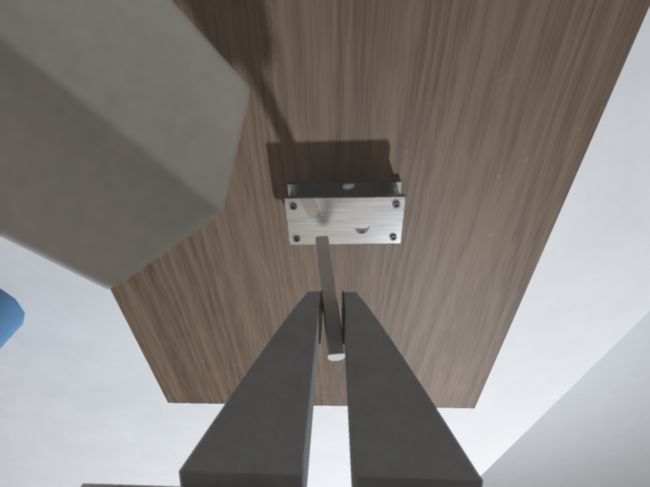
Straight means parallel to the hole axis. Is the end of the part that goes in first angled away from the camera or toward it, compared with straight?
toward
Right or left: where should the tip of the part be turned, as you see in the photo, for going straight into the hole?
right
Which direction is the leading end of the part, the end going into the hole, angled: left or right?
left
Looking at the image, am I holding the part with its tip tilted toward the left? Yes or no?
Yes
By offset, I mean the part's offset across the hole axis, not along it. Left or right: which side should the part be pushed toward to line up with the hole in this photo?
right
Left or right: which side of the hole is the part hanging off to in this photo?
left
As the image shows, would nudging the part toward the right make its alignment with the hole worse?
No
